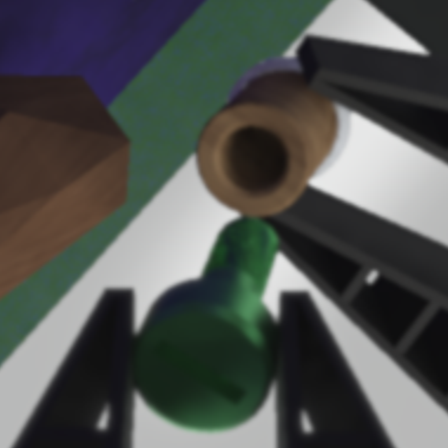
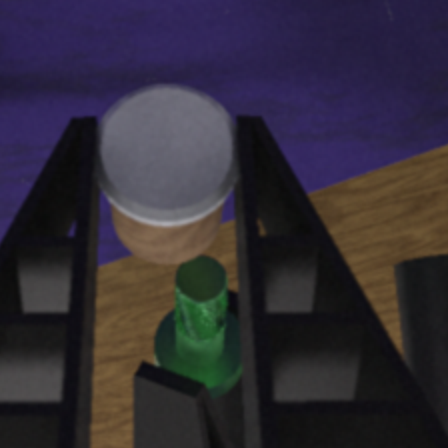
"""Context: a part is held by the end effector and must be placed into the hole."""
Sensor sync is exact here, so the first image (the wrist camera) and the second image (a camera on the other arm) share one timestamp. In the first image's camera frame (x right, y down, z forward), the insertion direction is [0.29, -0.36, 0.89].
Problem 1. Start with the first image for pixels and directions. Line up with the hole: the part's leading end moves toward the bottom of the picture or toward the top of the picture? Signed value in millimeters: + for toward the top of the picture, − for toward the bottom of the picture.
7.3
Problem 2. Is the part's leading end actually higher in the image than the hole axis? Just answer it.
no
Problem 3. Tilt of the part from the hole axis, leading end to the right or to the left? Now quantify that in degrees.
left, 5°
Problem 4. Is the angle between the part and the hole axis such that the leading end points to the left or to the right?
left
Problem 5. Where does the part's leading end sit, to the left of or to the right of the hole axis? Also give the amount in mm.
right, 2.5 mm
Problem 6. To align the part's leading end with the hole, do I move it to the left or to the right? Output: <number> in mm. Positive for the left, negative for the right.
2.5
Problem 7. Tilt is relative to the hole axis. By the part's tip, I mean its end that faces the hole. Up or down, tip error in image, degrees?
Up 4°
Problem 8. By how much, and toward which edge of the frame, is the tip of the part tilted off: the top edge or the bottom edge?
4° toward the top edge
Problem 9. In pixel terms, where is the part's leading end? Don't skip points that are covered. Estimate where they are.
x=247, y=244
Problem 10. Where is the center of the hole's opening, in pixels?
x=251, y=160
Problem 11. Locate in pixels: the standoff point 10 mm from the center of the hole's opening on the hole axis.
x=233, y=180
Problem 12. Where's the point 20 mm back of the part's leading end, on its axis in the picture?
x=222, y=311
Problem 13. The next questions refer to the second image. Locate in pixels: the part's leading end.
x=201, y=278
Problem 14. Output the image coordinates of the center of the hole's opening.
x=167, y=212
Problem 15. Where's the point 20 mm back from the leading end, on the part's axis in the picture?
x=200, y=327
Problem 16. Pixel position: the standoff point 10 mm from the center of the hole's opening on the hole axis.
x=167, y=234
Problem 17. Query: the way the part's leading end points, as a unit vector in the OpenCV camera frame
[-0.02, -0.48, -0.88]
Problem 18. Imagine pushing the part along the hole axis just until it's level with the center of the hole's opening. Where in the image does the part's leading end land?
x=203, y=253
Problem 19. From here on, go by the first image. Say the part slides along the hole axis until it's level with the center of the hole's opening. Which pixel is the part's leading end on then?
x=268, y=216
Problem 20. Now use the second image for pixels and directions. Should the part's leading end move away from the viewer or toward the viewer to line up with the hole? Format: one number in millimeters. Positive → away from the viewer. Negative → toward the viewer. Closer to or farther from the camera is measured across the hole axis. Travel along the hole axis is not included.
5.7
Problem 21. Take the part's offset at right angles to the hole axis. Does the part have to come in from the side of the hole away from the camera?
No
